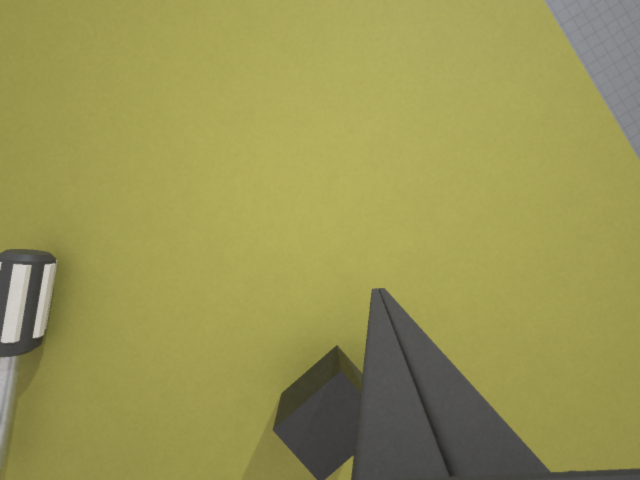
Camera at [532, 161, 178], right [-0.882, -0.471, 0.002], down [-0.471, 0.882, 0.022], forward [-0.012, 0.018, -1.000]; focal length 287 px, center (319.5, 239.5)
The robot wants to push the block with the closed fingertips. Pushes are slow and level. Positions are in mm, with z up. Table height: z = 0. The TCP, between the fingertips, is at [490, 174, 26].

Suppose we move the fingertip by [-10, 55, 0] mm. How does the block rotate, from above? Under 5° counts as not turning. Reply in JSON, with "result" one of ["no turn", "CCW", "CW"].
{"result": "no turn"}
